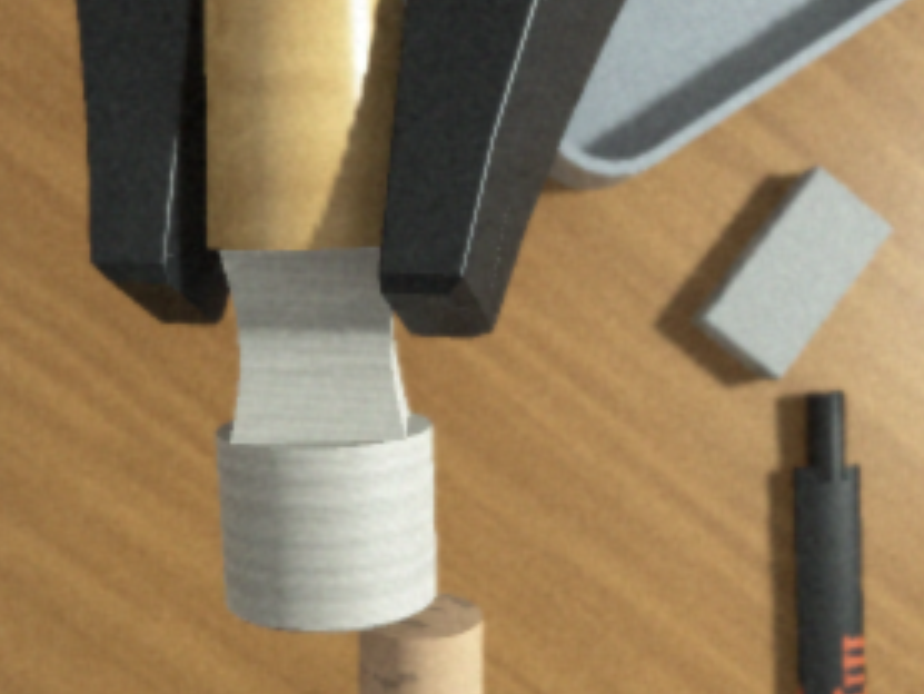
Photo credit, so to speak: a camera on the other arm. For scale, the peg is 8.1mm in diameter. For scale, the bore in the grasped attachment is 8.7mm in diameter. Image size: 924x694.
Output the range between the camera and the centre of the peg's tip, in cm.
8.7 cm

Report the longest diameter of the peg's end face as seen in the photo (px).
124

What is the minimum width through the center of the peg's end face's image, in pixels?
48

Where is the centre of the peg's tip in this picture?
[420, 614]

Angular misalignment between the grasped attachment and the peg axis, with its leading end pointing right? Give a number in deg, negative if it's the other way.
1

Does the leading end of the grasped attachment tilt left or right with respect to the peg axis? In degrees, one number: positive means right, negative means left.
1

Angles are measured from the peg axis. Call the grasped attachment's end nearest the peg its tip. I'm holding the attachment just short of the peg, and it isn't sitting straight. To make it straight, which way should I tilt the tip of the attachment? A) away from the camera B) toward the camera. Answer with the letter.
A

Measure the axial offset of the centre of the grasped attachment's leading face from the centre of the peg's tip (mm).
0.6

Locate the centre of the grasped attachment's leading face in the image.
[331, 598]

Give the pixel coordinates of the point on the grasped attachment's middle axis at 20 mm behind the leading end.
[318, 293]

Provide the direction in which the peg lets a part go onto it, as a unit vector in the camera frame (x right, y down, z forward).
[0.00, 0.96, 0.28]

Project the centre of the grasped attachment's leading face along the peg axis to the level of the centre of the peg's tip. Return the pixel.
[331, 606]
